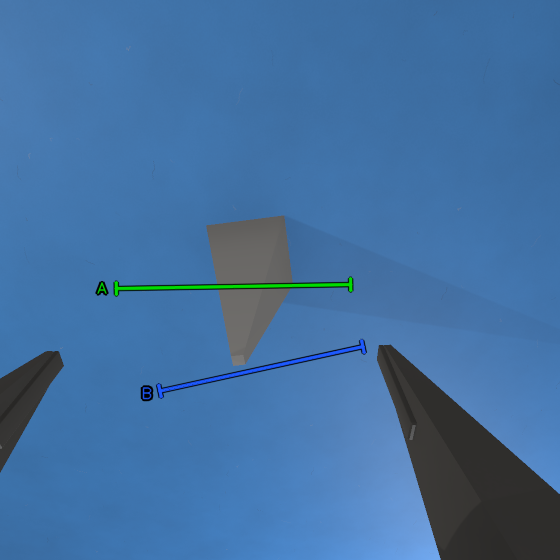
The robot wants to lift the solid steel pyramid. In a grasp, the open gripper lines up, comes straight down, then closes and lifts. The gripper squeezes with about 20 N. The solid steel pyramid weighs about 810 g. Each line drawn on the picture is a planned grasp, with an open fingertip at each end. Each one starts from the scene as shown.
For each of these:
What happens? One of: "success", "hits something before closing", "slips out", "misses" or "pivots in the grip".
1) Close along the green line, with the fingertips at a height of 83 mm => misses
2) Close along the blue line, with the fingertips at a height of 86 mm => misses
